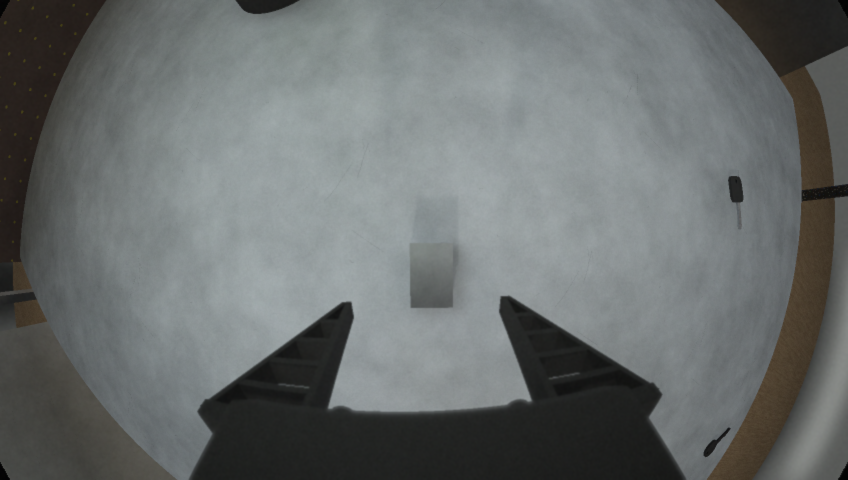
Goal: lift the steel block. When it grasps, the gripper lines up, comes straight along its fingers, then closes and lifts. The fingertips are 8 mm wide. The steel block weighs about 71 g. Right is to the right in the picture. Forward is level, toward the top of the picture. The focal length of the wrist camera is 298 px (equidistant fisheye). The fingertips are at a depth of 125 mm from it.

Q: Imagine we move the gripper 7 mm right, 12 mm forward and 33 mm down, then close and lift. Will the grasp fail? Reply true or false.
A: false
